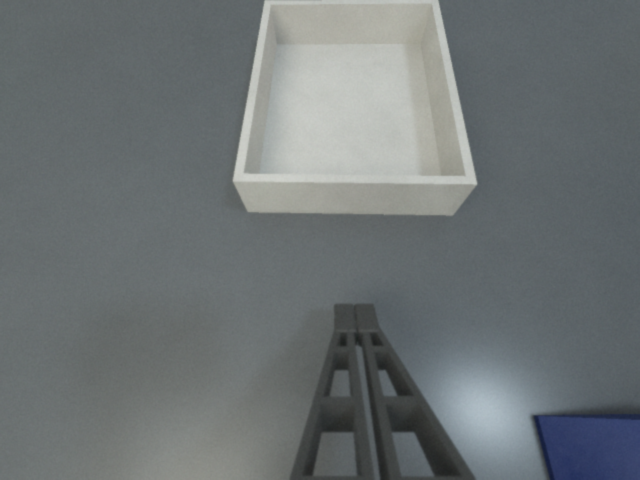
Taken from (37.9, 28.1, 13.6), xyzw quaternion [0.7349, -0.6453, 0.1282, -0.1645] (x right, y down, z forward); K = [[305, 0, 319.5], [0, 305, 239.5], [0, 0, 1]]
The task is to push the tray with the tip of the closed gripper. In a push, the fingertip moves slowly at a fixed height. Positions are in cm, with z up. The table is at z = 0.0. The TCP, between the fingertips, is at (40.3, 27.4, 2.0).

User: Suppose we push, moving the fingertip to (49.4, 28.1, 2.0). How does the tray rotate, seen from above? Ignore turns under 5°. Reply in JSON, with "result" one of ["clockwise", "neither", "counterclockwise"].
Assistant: {"result": "neither"}

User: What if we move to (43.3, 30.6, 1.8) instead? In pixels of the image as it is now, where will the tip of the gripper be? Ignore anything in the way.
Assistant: (285, 230)
